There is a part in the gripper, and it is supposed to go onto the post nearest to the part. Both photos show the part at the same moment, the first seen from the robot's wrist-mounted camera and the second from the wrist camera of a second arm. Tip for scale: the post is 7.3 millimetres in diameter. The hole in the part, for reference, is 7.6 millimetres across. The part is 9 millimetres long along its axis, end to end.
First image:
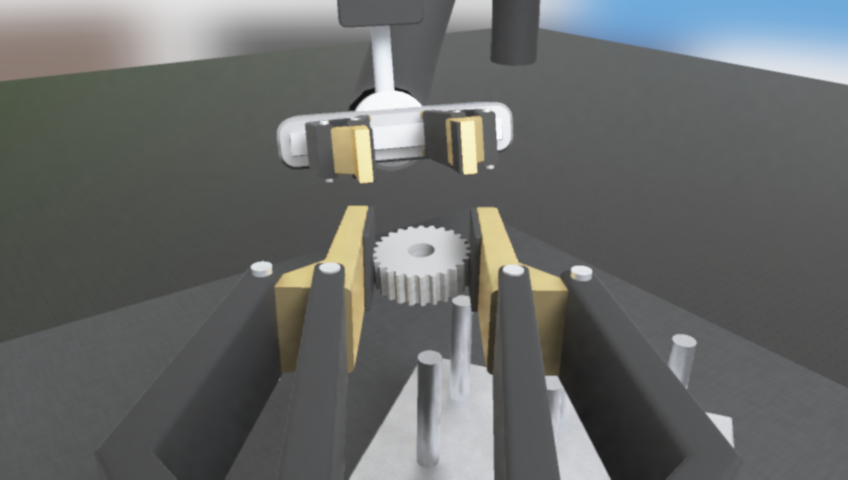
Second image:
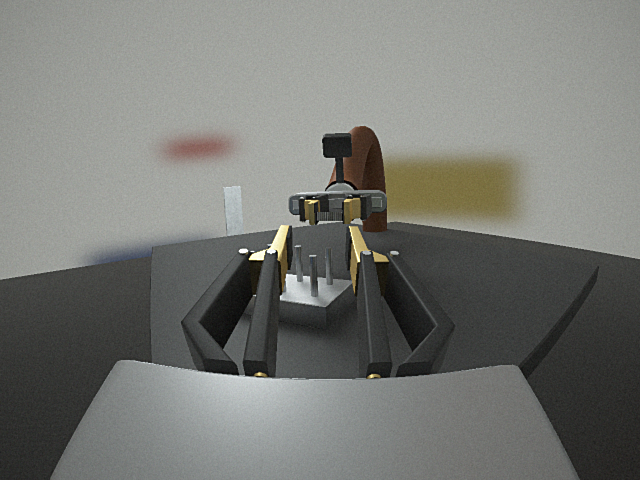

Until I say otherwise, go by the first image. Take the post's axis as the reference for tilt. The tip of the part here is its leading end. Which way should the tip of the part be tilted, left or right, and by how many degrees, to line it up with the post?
Left, 3 degrees
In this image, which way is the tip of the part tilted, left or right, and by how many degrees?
Right, 3 degrees
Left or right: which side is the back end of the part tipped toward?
Left
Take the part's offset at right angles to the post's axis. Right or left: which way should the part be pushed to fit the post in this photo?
It should be pushed to the right.
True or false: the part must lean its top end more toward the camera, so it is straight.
False
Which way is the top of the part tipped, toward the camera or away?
toward
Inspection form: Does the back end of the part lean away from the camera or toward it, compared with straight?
The back end leans 6° toward the camera.
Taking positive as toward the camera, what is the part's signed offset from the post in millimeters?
+1.6 mm
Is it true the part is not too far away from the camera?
Yes
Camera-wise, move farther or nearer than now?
Farther
